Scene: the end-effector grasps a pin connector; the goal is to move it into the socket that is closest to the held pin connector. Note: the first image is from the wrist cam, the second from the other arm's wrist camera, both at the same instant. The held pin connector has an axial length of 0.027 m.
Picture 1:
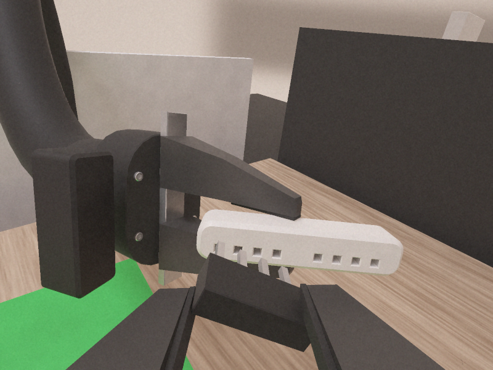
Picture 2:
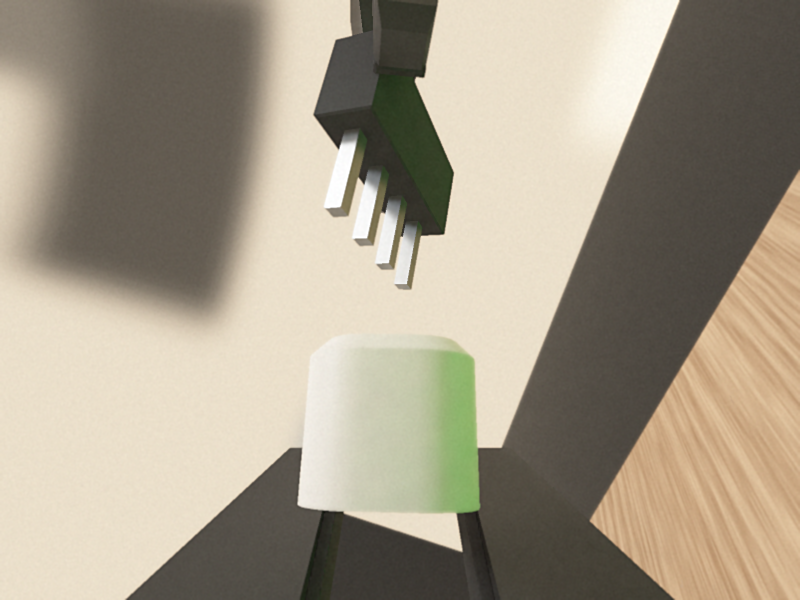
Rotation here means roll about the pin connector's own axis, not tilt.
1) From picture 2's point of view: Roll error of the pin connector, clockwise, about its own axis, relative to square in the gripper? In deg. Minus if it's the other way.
-28
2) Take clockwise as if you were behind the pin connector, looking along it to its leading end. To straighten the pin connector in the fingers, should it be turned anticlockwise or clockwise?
anticlockwise
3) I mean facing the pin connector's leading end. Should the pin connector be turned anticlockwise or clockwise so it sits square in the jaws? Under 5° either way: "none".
clockwise
